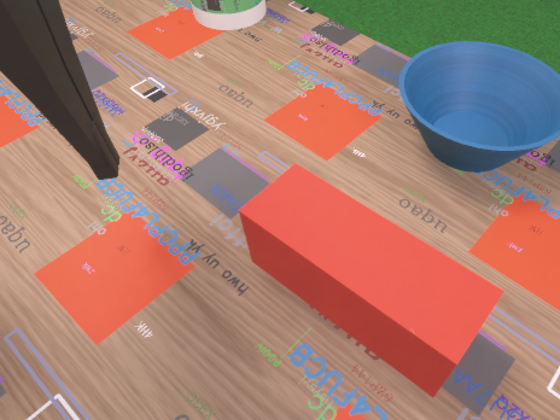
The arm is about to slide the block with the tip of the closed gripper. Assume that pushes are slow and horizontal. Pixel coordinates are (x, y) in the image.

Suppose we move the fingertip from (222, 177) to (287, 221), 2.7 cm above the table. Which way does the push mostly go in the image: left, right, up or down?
right

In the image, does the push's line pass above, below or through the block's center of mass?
Through it

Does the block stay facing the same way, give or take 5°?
Yes.
